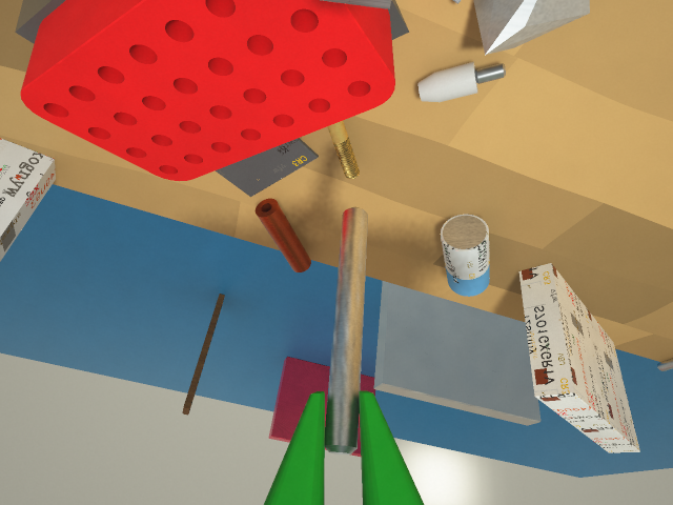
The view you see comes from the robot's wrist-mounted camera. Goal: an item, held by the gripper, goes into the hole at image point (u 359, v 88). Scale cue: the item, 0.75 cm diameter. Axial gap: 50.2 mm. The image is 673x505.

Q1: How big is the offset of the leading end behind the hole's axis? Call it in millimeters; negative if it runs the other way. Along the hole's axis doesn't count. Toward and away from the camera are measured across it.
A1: -6.9

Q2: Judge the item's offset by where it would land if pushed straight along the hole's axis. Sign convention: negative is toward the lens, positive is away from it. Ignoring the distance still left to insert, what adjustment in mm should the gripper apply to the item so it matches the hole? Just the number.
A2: 6.9

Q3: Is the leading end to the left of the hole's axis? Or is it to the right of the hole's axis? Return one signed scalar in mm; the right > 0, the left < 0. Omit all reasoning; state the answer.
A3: -2.8

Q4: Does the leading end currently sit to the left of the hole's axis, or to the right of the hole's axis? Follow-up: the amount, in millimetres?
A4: 2.8 mm left

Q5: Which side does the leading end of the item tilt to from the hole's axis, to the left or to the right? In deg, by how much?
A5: 4.7 degrees right

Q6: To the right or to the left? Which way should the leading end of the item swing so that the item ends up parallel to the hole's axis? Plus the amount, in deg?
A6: 4.7 degrees left

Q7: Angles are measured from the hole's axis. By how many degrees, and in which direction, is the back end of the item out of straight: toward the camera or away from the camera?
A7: 9.7°, toward the camera

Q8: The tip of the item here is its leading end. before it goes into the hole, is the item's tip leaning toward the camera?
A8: no

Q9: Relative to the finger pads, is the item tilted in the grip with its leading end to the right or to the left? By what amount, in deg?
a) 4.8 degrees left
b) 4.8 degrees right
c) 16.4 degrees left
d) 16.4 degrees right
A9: b
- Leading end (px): [355, 211]
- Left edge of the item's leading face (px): [347, 211]
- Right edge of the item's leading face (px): [363, 211]
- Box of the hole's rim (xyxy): [347, 80, 370, 96]
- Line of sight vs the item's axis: 55.1 degrees
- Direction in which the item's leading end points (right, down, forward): [0.07, -0.87, 0.49]
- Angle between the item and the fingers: 9.2 degrees
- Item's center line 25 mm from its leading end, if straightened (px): [358, 294]
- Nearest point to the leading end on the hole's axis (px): [365, 220]
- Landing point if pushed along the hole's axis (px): [350, 75]
